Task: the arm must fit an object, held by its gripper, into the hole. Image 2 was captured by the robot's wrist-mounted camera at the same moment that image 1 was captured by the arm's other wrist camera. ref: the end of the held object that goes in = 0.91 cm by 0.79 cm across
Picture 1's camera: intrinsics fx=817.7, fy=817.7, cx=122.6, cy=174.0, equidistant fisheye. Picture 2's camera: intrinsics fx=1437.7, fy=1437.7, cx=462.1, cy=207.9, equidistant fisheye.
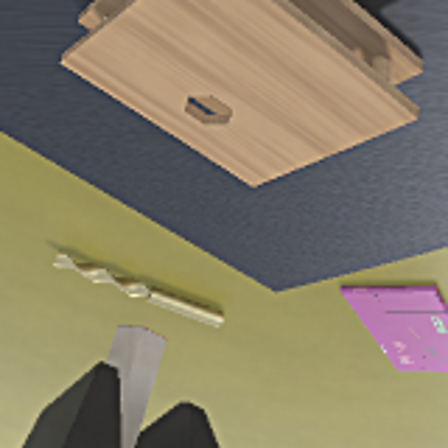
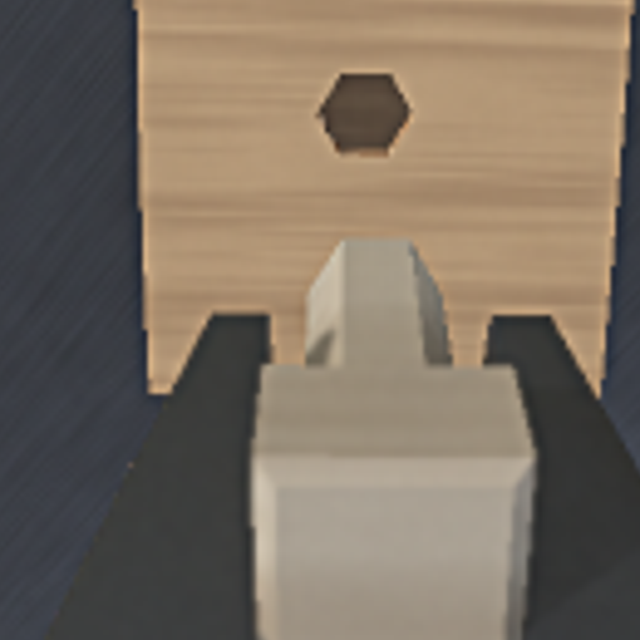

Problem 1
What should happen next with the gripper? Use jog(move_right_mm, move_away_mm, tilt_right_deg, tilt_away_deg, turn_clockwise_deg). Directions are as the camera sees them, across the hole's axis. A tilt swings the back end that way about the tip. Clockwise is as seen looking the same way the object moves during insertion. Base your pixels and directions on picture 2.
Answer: jog(0.0, 0.1, 0, 0, 0)
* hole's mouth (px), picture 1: (208, 110)
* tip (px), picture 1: (141, 334)
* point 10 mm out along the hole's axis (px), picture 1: (195, 156)
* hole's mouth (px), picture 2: (365, 115)
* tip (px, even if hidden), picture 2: (375, 290)
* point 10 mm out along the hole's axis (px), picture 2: (367, 145)
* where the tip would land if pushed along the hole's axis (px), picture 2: (365, 114)
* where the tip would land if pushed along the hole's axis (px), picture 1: (208, 110)
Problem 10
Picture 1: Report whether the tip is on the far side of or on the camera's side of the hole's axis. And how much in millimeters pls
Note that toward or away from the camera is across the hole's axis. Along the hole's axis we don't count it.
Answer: 0 mm
